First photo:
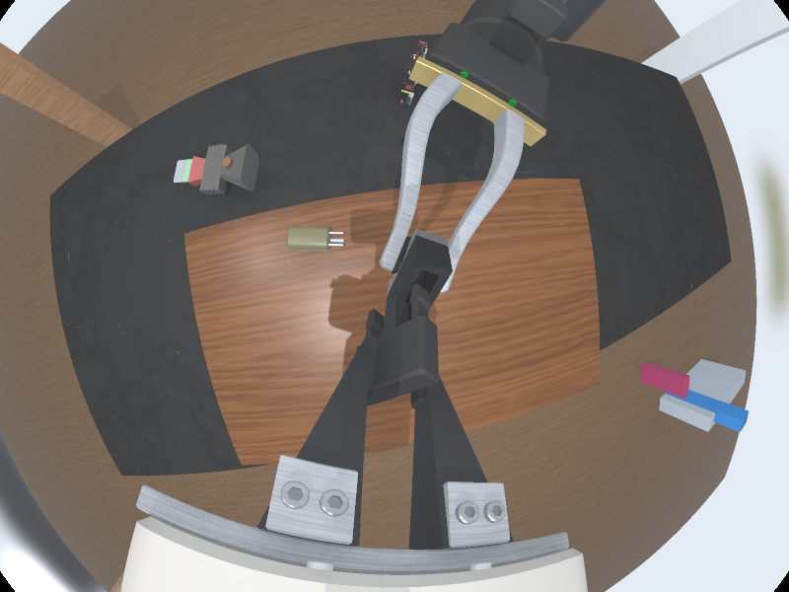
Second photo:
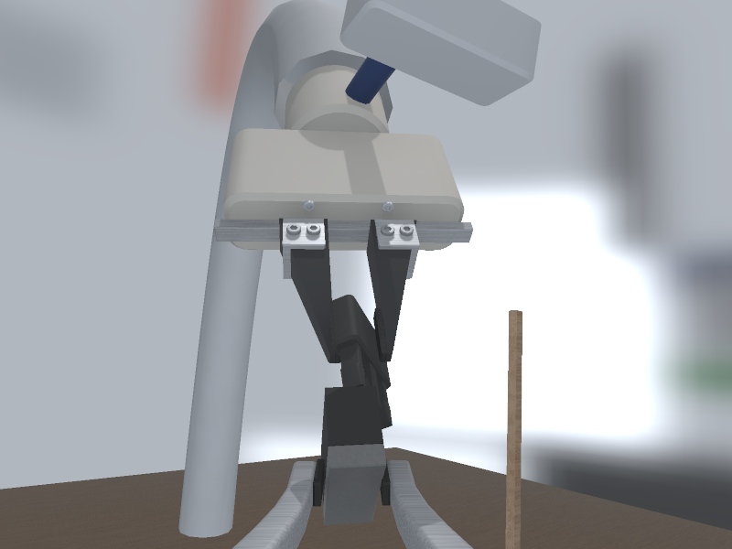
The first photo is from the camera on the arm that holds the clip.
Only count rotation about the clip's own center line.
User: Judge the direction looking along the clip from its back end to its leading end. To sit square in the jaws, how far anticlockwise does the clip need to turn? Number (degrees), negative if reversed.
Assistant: 28
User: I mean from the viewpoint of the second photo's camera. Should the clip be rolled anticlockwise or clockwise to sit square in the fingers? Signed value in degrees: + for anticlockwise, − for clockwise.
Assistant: -28
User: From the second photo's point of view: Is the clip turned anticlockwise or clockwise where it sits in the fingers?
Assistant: Anticlockwise
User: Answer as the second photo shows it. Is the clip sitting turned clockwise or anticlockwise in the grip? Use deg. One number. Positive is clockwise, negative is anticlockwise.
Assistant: -28
